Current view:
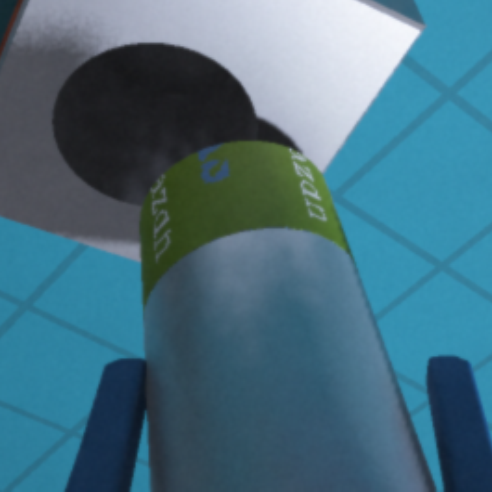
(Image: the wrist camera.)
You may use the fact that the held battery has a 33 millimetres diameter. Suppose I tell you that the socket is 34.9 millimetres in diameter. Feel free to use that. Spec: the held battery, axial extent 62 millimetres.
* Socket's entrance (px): (156, 130)
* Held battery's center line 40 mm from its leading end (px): (280, 435)
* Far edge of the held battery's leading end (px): (227, 281)
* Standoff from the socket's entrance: 7.7 mm
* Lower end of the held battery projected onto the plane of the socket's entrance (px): (237, 185)

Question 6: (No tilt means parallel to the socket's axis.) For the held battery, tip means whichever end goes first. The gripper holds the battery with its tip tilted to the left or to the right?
The tip is tilted to the left.

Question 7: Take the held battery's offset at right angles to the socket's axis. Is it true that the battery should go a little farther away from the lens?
No

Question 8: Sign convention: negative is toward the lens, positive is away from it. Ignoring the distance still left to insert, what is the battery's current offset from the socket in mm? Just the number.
11.0

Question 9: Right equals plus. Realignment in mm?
-15.1 mm

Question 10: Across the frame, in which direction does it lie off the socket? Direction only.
right
